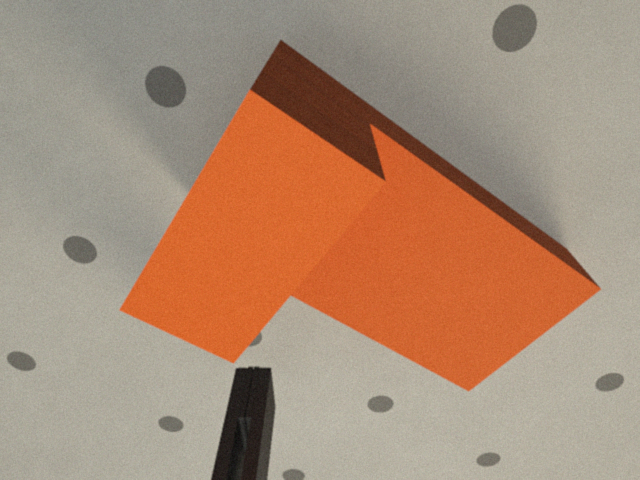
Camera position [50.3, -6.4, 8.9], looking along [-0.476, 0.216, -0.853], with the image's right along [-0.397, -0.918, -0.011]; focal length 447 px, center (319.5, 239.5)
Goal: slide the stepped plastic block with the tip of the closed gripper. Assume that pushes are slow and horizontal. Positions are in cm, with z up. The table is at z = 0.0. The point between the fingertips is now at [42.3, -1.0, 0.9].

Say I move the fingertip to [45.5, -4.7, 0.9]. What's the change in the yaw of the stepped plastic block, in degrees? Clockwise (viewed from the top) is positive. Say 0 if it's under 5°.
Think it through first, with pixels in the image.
The push goes from [256, 385] to [338, 246].
In the image, it goes mostly up.
The center of mass is at [359, 233]. Projected to the push's height, it's at [357, 222].
The push's line passes through the center of mass.
Pushing up, through the center of mass, slides it with almost no turn.
Answer: 0
